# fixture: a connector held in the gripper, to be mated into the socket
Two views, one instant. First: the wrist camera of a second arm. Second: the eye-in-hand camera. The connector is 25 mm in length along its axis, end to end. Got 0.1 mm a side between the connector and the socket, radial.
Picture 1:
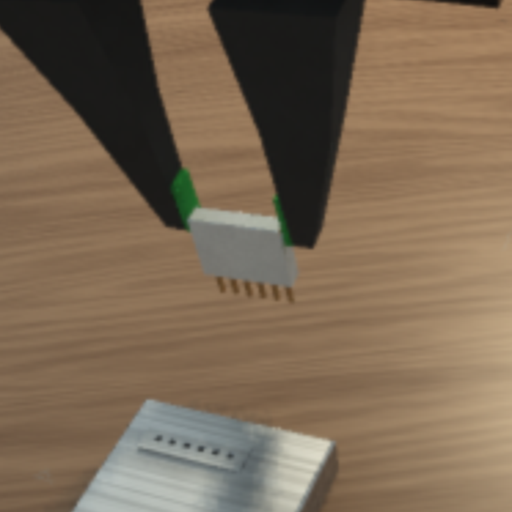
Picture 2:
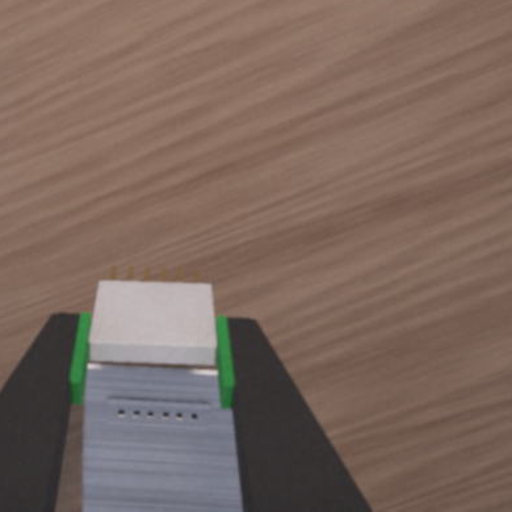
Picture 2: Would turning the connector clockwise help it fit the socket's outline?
Yes.
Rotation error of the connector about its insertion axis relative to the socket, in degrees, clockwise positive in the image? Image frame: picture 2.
-2
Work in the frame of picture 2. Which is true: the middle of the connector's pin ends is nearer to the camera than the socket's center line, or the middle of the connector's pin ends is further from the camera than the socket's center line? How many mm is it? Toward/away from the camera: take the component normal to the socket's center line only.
42.1 mm nearer
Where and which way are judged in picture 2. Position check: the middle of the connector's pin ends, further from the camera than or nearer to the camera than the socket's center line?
nearer
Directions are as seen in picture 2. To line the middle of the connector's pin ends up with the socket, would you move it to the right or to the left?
right
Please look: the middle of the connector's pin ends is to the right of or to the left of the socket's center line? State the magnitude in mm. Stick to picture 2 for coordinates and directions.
0.9 mm left
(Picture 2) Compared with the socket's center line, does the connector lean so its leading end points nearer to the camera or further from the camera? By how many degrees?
9° nearer
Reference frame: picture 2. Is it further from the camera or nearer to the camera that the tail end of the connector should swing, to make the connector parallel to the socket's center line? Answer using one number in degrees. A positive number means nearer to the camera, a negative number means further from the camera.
9
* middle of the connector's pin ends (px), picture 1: [257, 296]
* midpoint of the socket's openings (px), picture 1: [193, 446]
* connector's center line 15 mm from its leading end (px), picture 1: [245, 251]
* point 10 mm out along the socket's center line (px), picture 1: [186, 414]
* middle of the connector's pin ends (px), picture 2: [155, 269]
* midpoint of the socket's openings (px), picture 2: [158, 414]
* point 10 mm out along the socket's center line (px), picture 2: [157, 444]
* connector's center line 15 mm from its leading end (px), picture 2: [154, 315]
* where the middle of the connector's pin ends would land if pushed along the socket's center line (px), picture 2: [156, 253]
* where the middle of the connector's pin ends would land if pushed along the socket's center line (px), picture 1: [260, 322]
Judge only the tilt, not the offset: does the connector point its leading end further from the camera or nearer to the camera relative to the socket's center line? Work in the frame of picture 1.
further
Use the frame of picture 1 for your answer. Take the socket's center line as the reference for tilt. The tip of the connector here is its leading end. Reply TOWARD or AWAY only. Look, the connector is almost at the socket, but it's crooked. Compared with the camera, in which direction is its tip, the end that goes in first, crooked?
AWAY
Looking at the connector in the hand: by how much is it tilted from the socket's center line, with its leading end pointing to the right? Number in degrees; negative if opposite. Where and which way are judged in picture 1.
5
